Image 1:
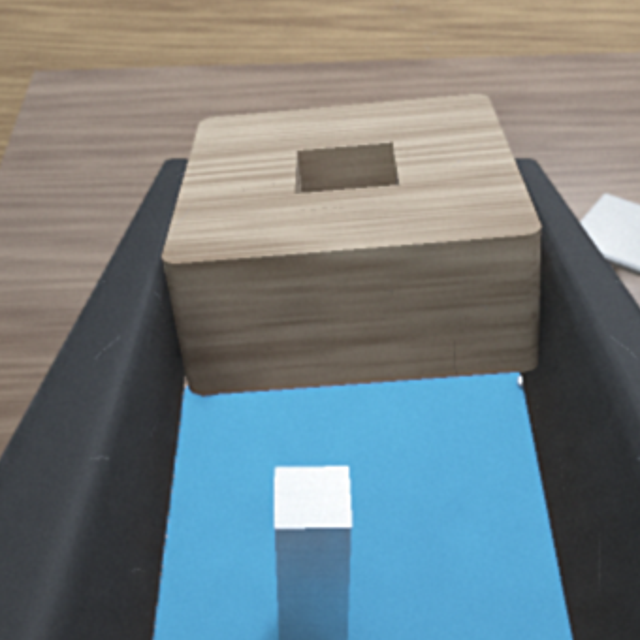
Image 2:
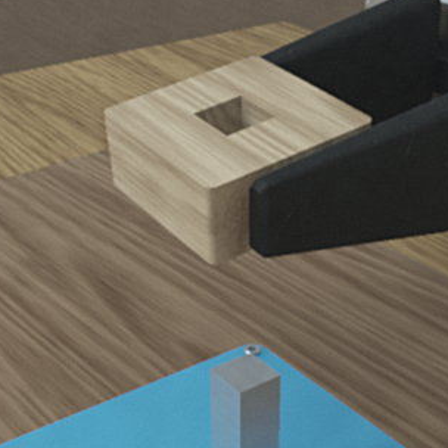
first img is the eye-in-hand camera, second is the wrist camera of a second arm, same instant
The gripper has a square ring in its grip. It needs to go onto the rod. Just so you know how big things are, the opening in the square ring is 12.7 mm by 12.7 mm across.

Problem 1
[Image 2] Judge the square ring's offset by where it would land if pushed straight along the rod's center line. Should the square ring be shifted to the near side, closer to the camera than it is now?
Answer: Yes
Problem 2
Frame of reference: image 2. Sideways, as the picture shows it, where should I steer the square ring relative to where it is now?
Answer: Further right
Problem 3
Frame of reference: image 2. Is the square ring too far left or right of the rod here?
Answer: left
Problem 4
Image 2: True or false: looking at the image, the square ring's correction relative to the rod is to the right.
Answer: True
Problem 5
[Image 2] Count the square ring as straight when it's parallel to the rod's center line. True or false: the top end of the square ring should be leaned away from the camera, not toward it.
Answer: True
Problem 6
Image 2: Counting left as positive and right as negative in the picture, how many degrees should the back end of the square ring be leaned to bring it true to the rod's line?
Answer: -2°
